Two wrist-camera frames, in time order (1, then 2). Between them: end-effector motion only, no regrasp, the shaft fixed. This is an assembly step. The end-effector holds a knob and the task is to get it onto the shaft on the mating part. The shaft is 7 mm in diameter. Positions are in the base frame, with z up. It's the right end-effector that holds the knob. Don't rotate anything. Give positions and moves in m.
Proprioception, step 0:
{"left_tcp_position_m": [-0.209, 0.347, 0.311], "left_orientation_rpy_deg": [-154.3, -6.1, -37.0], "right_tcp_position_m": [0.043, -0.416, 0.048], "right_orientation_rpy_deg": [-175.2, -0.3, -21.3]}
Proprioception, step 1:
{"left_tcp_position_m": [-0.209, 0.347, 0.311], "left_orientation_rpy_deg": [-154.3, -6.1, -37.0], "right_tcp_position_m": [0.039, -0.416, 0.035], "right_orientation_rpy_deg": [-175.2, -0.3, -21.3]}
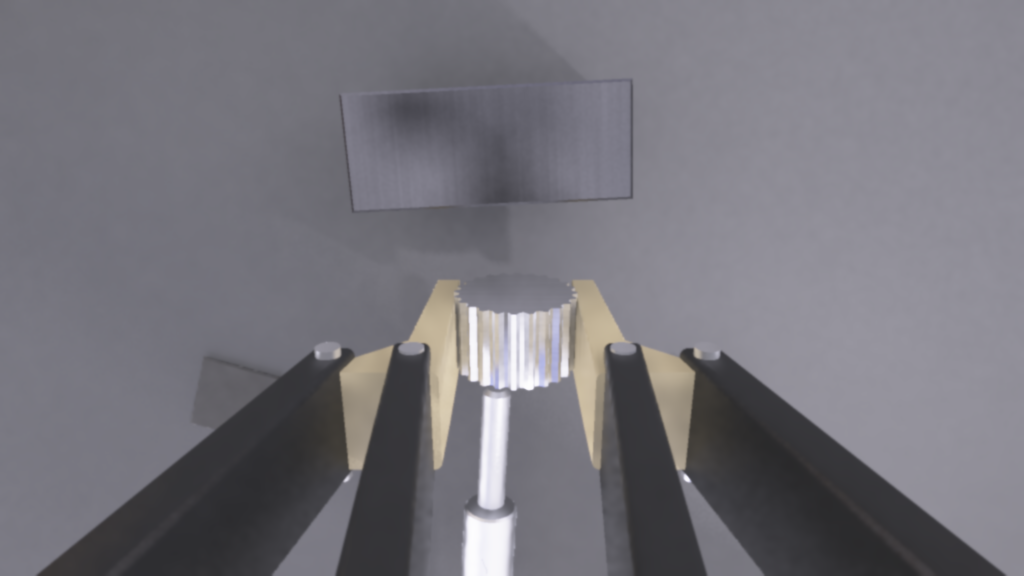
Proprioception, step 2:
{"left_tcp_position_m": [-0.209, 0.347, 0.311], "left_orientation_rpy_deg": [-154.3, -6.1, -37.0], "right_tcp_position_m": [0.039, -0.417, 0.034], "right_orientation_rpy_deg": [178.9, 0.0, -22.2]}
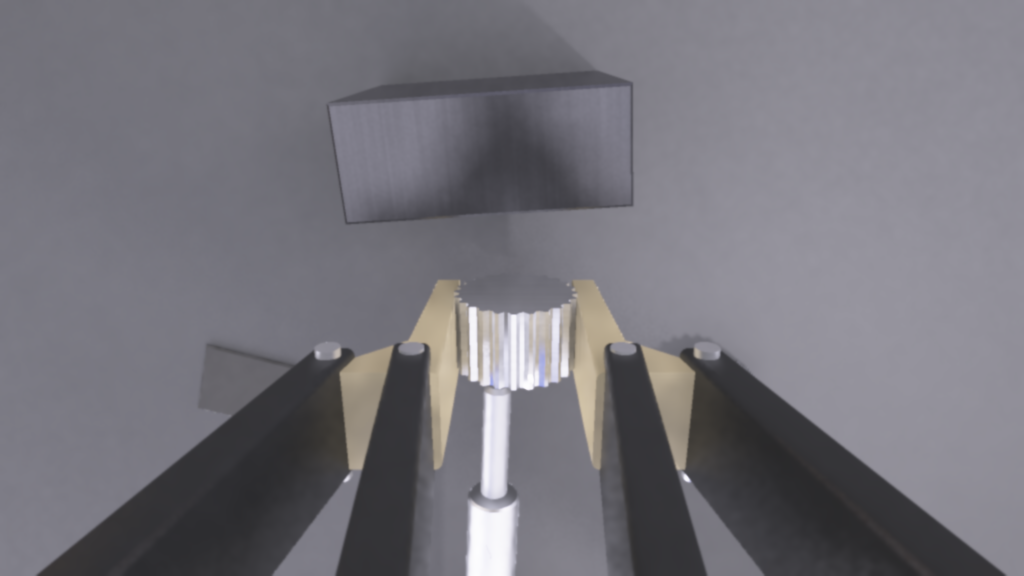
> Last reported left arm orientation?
[-154.3, -6.1, -37.0]
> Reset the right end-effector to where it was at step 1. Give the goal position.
[0.039, -0.416, 0.035]
